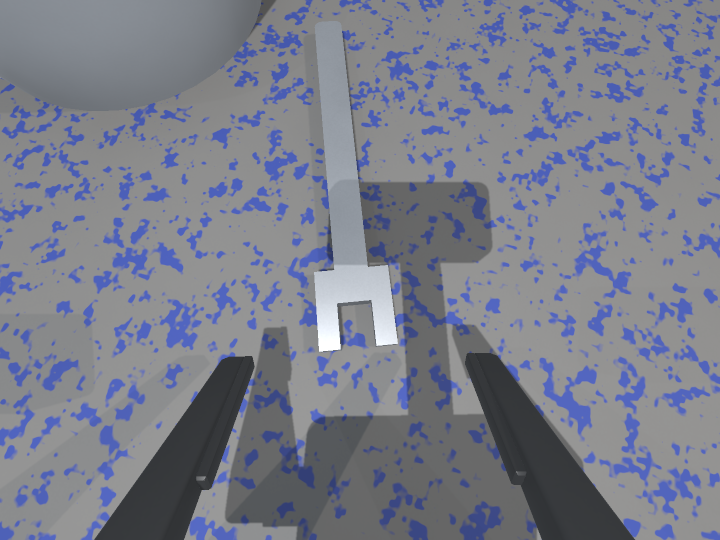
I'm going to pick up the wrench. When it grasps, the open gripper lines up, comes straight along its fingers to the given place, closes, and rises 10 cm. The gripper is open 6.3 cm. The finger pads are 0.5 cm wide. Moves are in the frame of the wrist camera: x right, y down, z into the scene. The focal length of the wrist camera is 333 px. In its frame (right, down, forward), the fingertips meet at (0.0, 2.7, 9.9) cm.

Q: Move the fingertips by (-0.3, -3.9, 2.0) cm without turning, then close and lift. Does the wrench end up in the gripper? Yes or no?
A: No

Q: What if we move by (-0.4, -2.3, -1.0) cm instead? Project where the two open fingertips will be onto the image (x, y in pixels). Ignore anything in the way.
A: (225, 286) and (461, 283)
